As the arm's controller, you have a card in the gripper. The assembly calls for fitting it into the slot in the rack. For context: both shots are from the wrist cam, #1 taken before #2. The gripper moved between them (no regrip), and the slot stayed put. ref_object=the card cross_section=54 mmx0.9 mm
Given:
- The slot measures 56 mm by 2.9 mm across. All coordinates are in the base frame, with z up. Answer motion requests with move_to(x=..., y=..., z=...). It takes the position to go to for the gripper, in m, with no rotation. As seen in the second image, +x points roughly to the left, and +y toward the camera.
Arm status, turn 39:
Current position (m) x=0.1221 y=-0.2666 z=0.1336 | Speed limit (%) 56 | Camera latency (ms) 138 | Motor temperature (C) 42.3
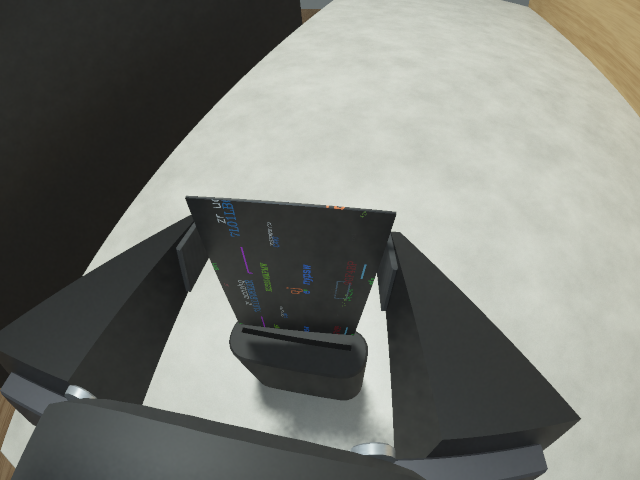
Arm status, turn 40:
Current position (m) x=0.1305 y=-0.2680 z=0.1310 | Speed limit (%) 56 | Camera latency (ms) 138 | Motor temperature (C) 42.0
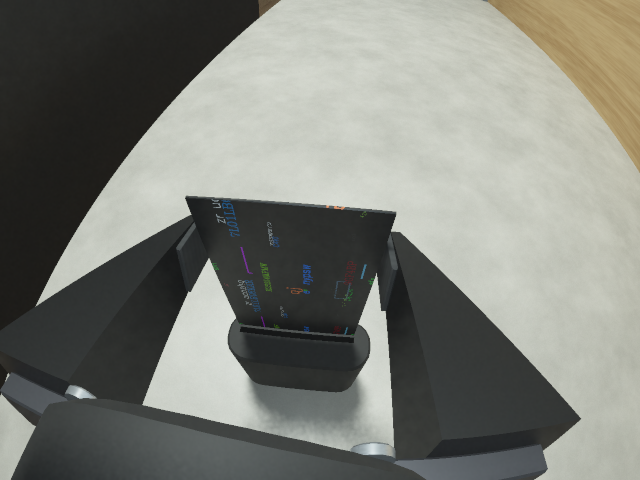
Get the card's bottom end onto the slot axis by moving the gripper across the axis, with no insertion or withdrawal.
move_to(x=0.1305, y=-0.2678, z=0.1310)
